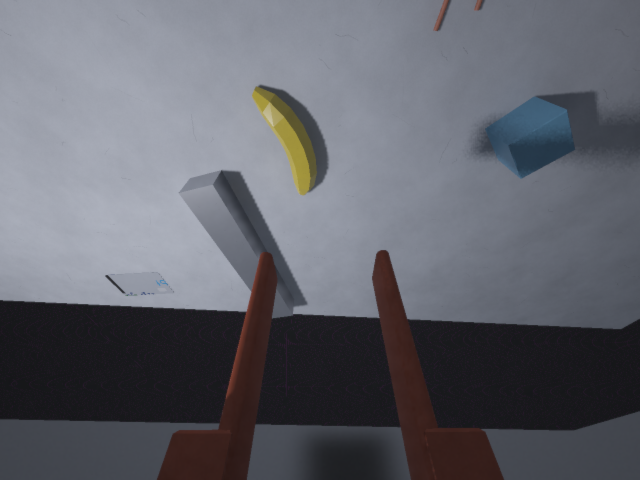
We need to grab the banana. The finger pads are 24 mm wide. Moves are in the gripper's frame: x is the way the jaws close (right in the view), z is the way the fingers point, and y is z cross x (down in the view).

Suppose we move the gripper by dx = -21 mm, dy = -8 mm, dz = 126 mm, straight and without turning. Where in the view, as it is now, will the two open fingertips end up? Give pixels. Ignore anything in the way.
(268, 150) and (326, 148)

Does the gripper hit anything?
No

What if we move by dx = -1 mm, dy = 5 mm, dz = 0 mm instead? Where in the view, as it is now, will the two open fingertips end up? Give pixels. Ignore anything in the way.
(274, 273) and (369, 271)

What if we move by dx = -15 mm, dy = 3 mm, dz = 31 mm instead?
(257, 231) and (339, 230)

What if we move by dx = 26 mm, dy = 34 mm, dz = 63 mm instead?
(325, 234) and (389, 233)

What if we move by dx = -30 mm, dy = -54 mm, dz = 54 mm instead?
(217, 122) and (311, 119)
